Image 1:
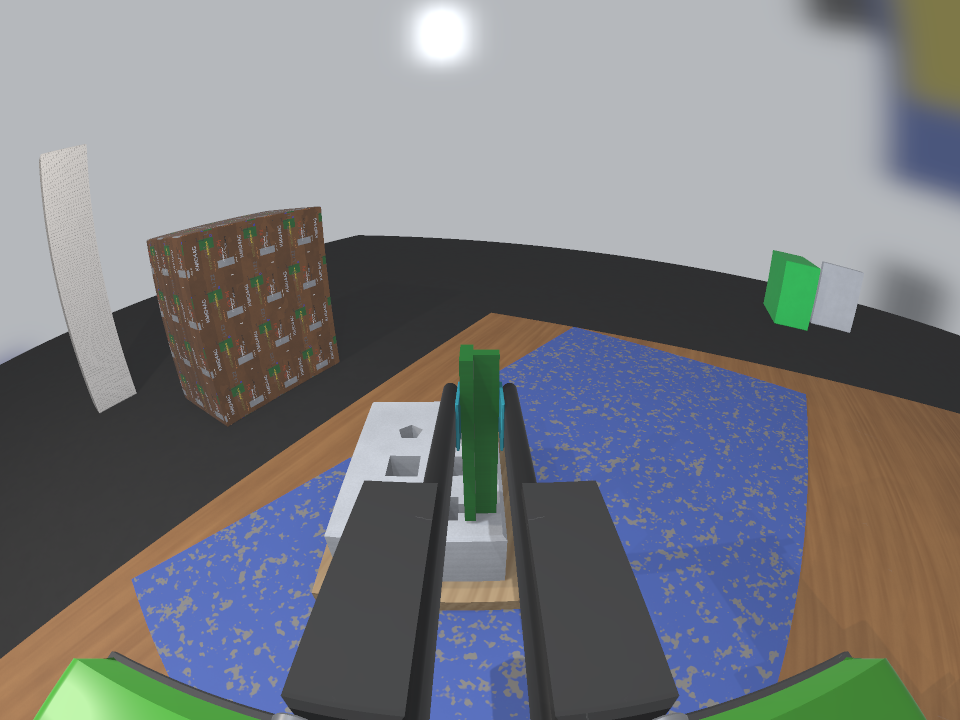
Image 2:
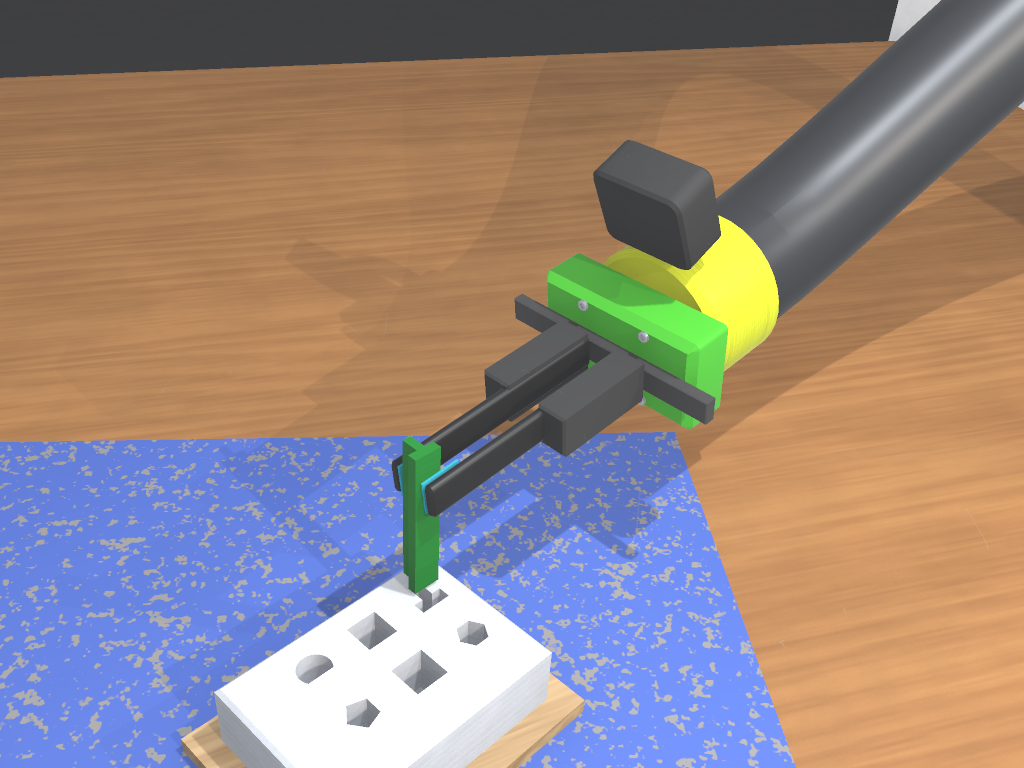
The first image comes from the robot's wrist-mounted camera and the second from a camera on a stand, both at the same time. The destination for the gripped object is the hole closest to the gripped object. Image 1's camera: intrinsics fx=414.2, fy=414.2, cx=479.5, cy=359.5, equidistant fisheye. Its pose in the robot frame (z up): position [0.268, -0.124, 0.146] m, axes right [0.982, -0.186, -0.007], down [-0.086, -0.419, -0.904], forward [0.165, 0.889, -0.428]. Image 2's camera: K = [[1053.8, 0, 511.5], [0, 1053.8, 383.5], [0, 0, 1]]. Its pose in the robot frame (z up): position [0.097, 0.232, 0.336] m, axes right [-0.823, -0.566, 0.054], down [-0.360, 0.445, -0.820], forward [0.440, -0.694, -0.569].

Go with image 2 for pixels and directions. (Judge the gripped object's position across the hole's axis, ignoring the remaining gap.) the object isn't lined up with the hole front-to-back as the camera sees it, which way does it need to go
forward, toward the camera
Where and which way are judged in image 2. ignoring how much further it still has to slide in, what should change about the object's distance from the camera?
make it closer
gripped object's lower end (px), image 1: (480, 509)
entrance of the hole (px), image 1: (461, 508)
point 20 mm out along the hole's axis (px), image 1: (459, 471)
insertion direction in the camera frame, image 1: [0.01, 0.90, 0.43]
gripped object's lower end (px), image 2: (416, 578)
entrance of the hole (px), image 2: (424, 594)
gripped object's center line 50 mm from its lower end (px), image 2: (417, 484)
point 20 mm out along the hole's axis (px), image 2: (425, 558)
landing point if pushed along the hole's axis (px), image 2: (416, 581)
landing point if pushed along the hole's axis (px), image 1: (480, 512)
